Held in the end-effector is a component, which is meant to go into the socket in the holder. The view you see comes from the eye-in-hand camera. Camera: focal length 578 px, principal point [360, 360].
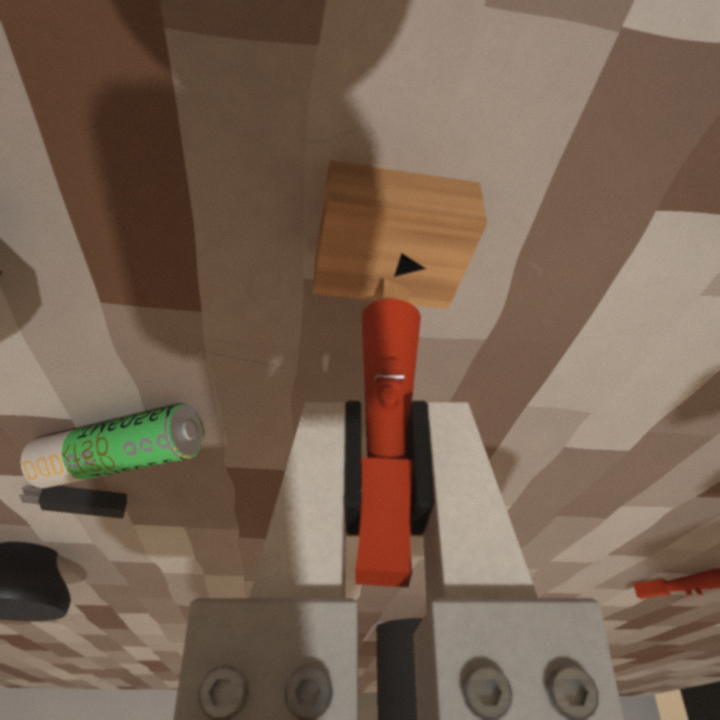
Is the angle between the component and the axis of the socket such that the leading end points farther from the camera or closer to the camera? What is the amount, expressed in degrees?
0°

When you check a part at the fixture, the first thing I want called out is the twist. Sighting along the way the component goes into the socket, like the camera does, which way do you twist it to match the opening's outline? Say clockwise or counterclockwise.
clockwise

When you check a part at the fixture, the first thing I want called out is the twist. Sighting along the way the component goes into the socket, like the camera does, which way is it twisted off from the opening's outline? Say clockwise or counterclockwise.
counterclockwise

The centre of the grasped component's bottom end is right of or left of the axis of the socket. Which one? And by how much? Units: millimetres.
left, 3 mm

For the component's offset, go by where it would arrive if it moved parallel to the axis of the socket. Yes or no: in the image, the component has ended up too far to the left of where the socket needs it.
Yes

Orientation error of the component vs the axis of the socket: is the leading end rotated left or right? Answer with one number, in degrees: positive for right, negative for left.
3

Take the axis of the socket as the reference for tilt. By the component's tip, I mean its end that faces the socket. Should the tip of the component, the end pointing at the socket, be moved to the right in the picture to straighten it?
No

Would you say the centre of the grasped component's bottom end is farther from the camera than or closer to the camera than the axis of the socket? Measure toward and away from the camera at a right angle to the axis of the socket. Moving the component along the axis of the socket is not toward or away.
farther

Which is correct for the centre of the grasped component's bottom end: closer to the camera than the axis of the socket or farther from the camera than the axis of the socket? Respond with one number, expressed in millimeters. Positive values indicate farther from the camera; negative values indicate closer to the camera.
3
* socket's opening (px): [407, 266]
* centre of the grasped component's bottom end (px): [392, 287]
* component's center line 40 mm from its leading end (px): [384, 514]
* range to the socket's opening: 9.9 cm
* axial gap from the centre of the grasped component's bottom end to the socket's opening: 2 mm
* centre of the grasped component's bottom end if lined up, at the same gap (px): [407, 276]
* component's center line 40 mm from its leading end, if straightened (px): [402, 515]
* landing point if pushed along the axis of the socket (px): [391, 278]
